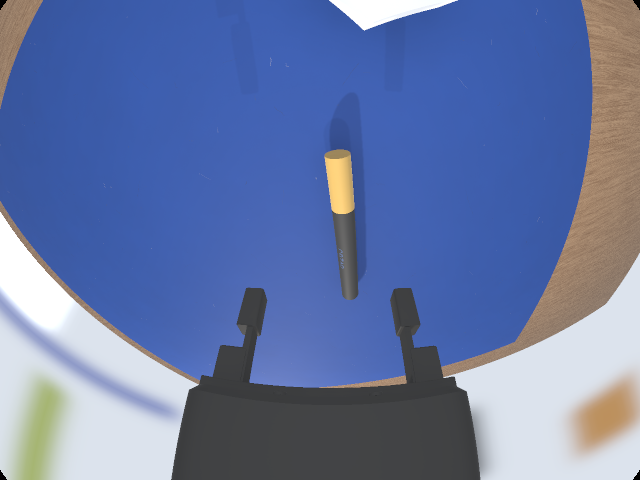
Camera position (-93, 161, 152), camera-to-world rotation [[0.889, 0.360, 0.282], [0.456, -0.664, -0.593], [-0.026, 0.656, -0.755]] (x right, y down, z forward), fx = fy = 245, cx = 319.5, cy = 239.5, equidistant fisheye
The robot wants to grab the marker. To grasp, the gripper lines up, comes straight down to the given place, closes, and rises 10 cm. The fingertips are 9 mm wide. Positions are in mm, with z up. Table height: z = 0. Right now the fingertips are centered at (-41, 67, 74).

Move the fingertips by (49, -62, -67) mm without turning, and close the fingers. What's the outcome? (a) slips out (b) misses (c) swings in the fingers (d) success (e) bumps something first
d
